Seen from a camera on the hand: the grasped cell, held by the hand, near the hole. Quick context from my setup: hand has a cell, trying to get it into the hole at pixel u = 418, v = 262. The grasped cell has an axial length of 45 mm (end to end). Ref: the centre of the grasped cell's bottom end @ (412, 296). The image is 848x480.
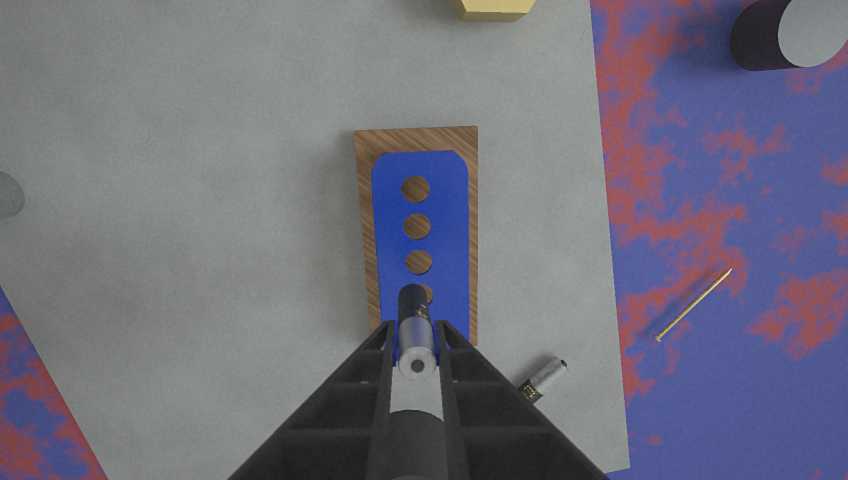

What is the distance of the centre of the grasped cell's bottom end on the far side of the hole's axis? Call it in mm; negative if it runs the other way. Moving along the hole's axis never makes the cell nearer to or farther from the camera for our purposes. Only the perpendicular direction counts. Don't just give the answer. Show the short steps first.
Leading end at (412, 296), hole at (418, 262)
Gap along the axis ≈ 16.9 mm
Pushed straight in, it lands at (411, 278)
Its miss has a component of 15.2 px farther from the camera
Scale that way ≈ 2.33 px/mm
Offset = 15.2 / 2.33 = 6.5 mm
So: 6.5
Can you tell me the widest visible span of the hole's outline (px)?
27 px
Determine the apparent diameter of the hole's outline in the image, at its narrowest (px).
25 px
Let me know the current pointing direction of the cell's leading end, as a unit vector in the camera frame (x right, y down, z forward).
[-0.06, -0.29, 0.95]
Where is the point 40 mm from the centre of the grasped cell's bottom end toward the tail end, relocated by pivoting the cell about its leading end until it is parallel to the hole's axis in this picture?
(416, 357)
